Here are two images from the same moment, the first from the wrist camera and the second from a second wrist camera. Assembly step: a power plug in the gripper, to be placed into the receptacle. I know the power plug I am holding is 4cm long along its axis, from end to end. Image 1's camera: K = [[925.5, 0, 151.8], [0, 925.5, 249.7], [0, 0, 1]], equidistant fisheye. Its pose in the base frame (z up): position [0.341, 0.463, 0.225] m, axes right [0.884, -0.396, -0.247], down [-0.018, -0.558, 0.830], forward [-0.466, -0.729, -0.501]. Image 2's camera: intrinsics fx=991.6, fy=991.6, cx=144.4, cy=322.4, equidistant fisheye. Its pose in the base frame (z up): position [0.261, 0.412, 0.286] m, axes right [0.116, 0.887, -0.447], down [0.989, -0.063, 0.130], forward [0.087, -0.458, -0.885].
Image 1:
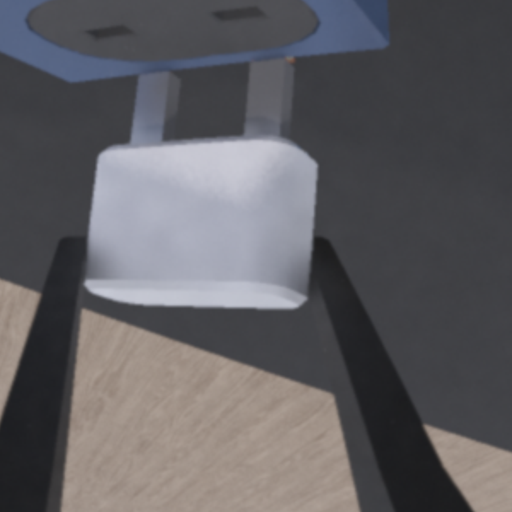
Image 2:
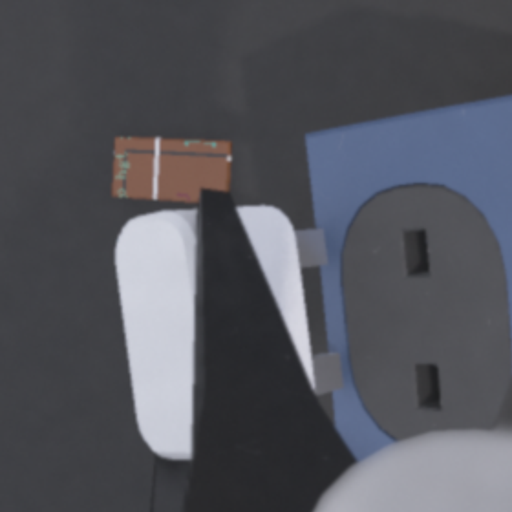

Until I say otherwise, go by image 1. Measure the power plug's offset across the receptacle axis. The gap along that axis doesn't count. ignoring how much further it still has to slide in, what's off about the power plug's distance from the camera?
it's too far
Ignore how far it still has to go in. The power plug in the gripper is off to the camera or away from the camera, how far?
Away from the camera, 19.6 mm.
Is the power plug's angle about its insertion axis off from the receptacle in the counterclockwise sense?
Yes.
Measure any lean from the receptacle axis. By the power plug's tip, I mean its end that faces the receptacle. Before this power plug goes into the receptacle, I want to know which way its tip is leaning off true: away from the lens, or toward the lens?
Away from the lens
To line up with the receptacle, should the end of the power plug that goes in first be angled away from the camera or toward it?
toward
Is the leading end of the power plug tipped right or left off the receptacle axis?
right
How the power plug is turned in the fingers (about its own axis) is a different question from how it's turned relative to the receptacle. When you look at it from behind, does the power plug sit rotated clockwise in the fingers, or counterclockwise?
counterclockwise
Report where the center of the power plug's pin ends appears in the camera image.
[214, 68]
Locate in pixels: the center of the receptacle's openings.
[171, 24]
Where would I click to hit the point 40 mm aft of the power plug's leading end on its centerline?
[191, 296]
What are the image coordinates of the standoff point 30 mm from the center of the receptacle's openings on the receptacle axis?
[167, 218]
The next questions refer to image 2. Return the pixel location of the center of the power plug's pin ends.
[326, 309]
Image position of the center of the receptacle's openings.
[421, 320]
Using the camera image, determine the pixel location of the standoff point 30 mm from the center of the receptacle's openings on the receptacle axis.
[288, 350]
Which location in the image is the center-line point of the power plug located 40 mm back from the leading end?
[162, 338]
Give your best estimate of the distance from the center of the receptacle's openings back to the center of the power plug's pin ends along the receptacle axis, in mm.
1.2 mm
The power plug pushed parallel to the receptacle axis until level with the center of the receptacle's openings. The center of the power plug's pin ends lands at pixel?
[331, 308]
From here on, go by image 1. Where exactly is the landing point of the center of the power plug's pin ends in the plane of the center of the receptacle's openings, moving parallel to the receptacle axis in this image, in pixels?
[214, 61]
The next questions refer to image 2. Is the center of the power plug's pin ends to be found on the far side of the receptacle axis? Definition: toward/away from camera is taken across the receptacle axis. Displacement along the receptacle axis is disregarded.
yes
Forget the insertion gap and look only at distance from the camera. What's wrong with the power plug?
Too far from the camera.
